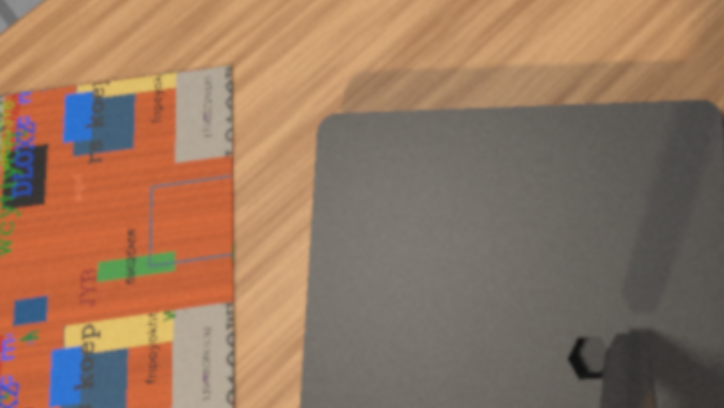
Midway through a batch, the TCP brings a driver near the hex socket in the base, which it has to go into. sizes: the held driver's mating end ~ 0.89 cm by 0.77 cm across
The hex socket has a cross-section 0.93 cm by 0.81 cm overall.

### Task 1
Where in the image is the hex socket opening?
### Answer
(589, 357)
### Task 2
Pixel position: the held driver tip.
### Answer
(627, 354)
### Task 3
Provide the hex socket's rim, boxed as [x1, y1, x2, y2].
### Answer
[568, 336, 611, 379]
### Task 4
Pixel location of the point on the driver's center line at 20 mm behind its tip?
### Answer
(627, 382)
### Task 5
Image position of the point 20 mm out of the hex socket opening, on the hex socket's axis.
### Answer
(589, 371)
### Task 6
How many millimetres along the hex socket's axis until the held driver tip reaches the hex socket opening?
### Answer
Unclear from nearly end-on: probably 1 to 21 mm. A look from the side would settle it.
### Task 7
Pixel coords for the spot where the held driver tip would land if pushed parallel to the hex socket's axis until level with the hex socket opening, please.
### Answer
(625, 347)
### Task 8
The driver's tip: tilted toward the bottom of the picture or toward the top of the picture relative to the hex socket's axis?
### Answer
up
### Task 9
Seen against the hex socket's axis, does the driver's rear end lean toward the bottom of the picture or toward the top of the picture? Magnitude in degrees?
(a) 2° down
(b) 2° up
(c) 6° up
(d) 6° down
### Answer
d
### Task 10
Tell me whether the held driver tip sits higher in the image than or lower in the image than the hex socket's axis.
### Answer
higher
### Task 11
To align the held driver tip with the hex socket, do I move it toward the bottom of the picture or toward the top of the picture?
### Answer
down
